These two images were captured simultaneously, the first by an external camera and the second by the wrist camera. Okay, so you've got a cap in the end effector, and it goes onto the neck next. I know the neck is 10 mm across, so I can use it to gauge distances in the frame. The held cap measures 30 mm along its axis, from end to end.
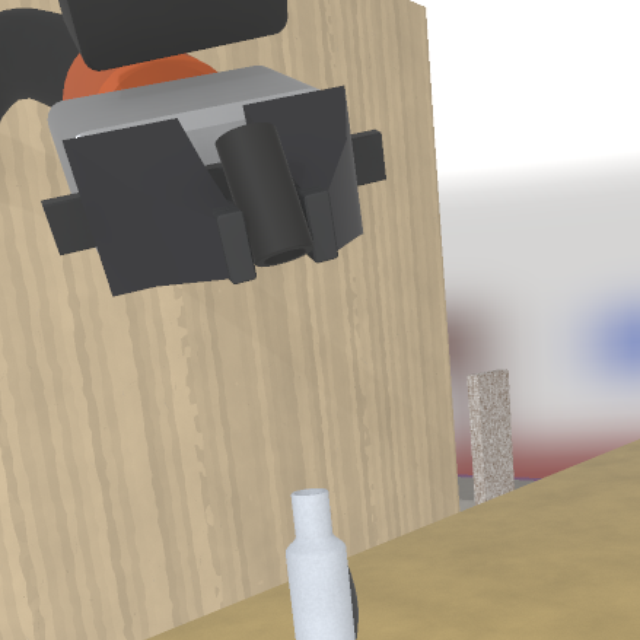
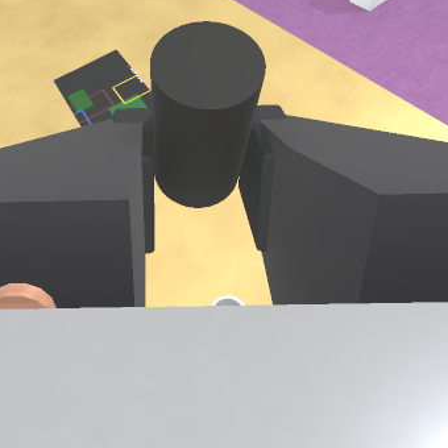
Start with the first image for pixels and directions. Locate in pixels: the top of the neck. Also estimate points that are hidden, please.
(309, 491)
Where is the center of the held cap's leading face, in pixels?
(284, 256)
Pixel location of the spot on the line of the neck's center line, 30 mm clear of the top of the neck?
(297, 379)
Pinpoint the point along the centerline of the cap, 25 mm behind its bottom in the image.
(252, 156)
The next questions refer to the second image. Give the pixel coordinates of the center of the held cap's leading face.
(196, 169)
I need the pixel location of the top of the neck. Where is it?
(227, 313)
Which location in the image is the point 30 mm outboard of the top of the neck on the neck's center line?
(214, 259)
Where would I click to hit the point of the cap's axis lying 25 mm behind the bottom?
(205, 85)
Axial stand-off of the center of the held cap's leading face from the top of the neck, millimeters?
60.4 mm
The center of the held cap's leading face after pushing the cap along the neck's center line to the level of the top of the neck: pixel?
(228, 305)
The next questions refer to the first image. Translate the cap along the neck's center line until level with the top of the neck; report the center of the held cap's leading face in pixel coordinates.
(310, 493)
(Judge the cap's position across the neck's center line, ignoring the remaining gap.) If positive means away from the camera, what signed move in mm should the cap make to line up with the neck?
+2.1 mm
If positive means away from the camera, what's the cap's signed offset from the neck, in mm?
-2.1 mm
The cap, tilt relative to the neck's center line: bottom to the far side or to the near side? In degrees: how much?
Near side, 7 deg
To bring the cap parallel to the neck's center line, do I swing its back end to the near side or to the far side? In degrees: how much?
Near side, 7 deg
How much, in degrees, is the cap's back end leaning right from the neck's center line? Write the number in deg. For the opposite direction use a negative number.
-12
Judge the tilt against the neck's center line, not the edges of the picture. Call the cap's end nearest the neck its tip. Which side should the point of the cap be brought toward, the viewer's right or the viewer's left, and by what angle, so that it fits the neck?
The viewer's left, 12°
